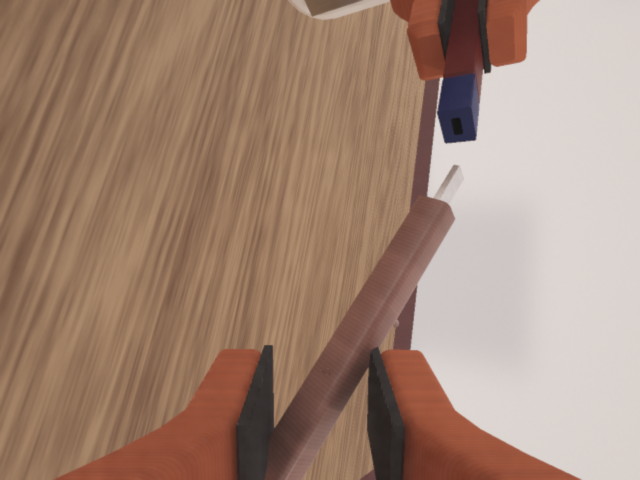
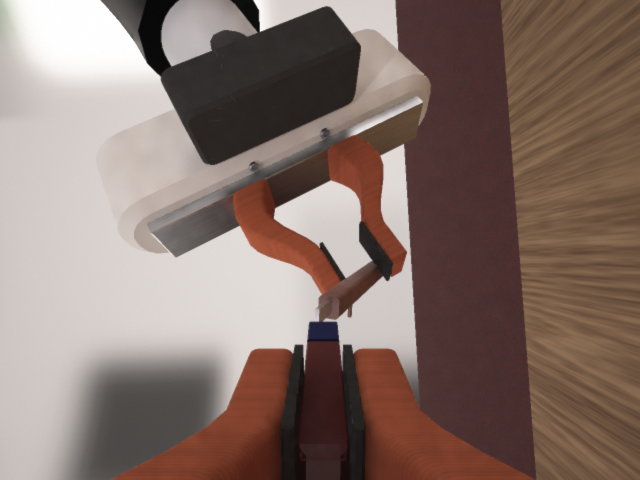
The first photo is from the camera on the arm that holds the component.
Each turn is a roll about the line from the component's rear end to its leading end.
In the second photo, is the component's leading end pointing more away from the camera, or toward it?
Toward

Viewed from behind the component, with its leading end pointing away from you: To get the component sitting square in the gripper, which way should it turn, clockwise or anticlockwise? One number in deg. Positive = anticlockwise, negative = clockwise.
-34
